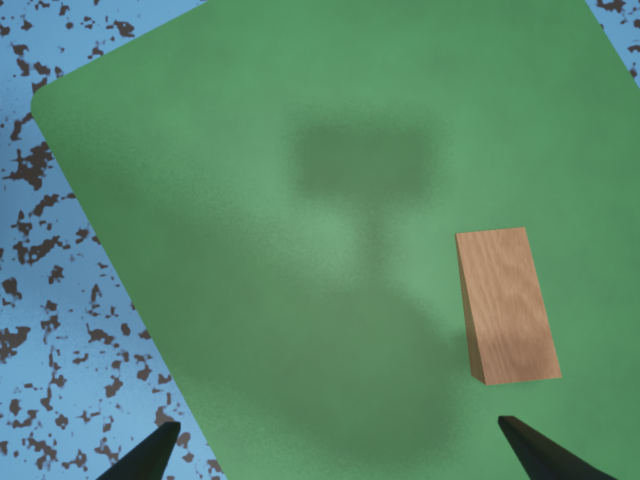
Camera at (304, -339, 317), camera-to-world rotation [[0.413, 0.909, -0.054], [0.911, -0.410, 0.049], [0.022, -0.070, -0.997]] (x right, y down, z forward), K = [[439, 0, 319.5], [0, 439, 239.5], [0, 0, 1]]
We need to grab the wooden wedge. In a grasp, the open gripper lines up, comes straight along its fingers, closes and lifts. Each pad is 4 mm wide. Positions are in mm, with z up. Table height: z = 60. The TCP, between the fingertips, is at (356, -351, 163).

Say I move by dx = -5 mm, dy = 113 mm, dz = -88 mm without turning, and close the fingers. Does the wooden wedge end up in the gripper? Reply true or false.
false

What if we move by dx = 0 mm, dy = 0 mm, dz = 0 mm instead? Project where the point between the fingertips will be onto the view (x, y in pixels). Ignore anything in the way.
(340, 422)

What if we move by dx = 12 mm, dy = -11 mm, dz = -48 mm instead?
(321, 420)

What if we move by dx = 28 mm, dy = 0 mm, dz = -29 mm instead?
(363, 461)

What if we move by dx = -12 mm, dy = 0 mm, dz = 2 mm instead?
(326, 392)

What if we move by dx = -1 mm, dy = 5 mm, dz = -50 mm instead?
(341, 377)

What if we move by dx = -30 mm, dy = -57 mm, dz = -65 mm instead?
(199, 369)

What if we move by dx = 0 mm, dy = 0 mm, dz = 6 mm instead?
(342, 429)
